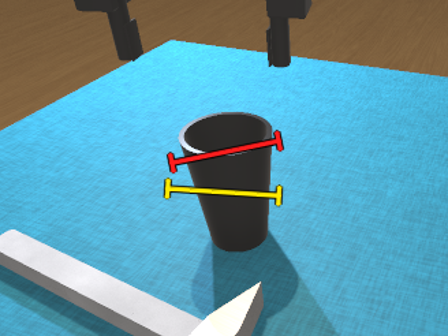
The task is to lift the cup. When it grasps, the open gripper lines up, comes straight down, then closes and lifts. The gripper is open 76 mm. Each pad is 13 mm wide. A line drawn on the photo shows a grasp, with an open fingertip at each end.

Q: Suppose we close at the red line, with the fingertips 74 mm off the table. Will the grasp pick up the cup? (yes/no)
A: yes
